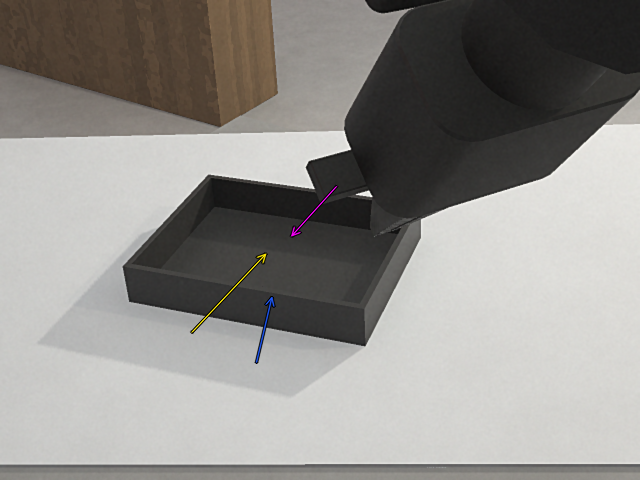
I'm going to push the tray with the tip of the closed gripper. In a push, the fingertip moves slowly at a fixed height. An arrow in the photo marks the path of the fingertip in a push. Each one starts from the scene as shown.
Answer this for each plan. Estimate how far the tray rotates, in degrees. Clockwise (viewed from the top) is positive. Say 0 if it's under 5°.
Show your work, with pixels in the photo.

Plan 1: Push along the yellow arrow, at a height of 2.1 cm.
Center of mass: (279, 258)
Path: (192, 332) to (265, 254)
The line of the push goes through the center of mass.
That leaves almost no lever to turn it.
Answer: 0

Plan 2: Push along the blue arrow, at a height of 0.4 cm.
Center of mass: (279, 258)
Path: (256, 362) to (271, 297)
The line of the push goes through the center of mass.
That leaves almost no lever to turn it.
Answer: 0
